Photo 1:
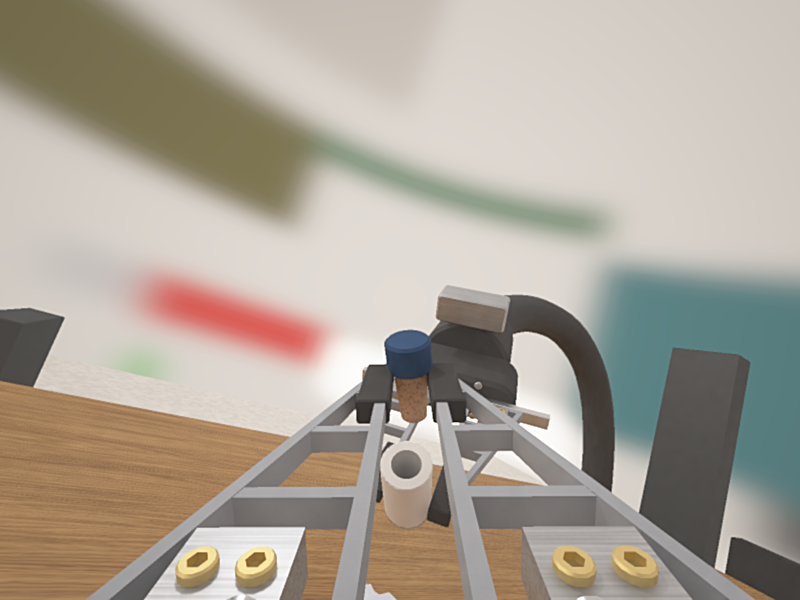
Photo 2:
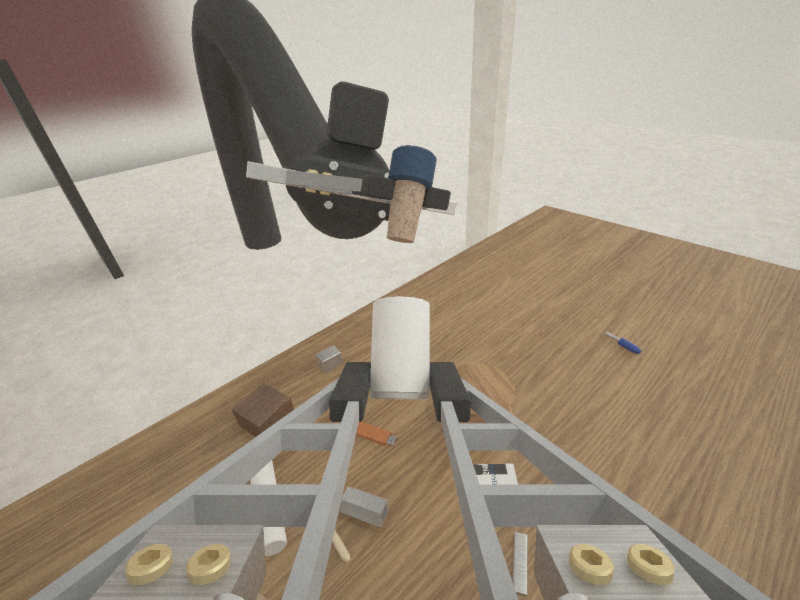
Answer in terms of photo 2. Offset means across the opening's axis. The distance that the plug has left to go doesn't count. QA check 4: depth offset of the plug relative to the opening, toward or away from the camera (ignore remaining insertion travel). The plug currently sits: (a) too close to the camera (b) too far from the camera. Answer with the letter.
a
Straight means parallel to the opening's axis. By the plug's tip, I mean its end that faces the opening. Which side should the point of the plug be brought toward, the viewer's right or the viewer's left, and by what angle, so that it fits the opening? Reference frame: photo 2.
The viewer's right, 9°
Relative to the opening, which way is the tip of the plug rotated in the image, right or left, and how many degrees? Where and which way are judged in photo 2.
Left, 9 degrees
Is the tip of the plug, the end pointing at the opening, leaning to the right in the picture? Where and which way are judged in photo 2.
No
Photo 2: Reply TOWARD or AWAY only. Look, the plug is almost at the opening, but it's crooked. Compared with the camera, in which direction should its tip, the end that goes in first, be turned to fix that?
TOWARD
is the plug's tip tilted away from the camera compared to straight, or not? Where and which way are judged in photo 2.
yes
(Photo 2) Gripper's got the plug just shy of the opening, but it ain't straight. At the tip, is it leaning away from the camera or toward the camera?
Away
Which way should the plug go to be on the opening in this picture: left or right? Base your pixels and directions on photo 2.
right
